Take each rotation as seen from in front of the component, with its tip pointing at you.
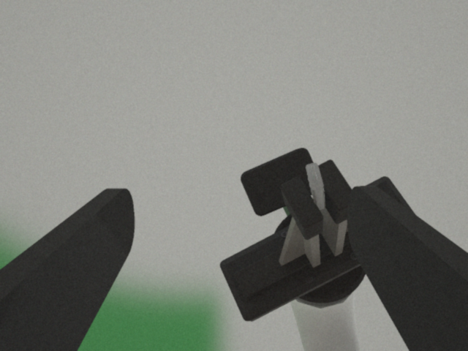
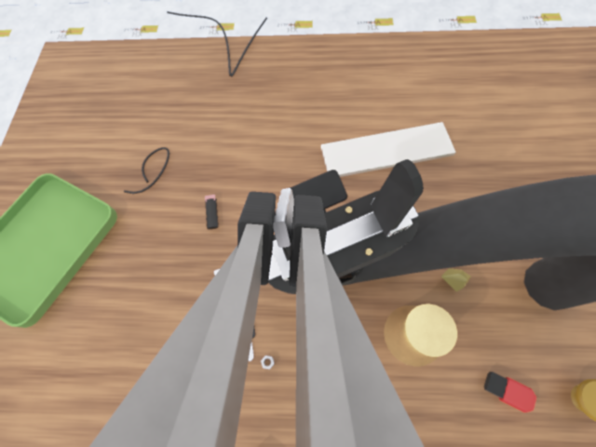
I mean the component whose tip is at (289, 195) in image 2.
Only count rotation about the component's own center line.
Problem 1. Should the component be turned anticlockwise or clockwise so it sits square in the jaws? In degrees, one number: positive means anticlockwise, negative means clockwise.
16
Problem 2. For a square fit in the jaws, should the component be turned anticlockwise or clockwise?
anticlockwise
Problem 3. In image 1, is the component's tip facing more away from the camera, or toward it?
toward
